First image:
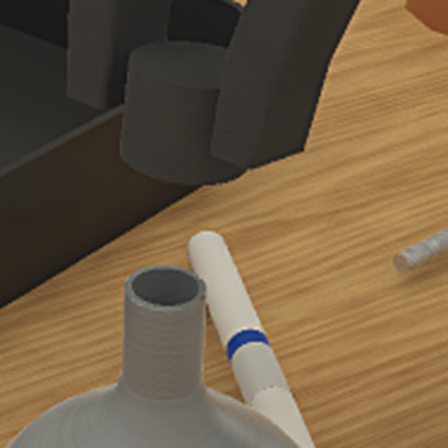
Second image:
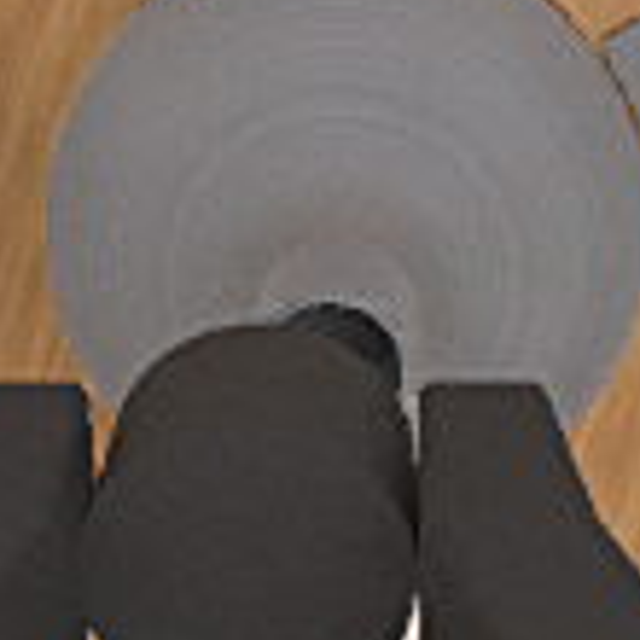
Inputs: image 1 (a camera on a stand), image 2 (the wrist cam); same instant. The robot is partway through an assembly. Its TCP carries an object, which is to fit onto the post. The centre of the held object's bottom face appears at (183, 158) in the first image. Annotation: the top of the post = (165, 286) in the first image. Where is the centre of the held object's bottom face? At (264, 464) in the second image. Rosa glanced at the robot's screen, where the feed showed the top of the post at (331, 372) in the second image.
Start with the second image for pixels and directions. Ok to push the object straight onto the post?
Not yet. Swing the object's tail end 6.3° towards the camera, pivoting on its leading end. Move the object 3.6 mm right. Then slide it straight on.
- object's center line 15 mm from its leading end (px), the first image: (194, 68)
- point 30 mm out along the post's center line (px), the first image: (172, 122)
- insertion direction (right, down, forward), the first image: [-0.01, 0.91, 0.42]
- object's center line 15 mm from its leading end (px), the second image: (248, 573)
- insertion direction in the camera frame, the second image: [0.00, -0.33, 0.94]
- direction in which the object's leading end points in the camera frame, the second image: [0.00, -0.43, 0.90]
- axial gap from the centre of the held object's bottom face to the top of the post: 25.4 mm
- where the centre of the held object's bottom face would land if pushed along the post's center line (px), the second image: (286, 357)
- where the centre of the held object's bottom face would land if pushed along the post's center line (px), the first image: (177, 297)
